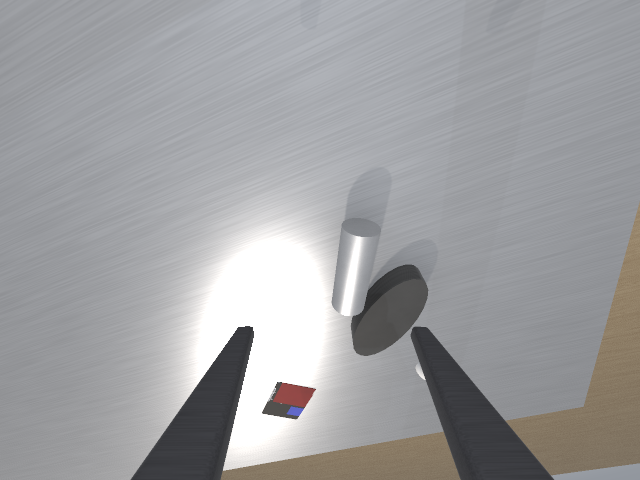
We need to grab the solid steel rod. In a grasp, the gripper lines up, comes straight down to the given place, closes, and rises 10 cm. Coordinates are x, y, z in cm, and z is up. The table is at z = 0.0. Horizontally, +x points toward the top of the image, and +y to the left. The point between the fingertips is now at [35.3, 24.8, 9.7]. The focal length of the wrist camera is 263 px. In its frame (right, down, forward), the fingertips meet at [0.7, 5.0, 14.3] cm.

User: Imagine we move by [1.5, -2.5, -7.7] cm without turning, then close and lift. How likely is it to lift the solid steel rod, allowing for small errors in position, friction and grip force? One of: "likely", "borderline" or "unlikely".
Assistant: borderline
